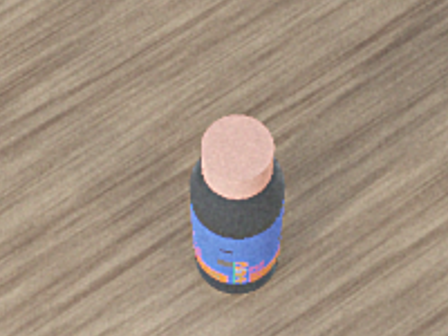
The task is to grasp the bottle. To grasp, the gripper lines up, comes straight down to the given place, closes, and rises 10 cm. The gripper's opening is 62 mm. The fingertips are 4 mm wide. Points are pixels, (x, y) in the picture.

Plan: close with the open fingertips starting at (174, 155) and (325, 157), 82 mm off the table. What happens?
It slips out as the fingers close.
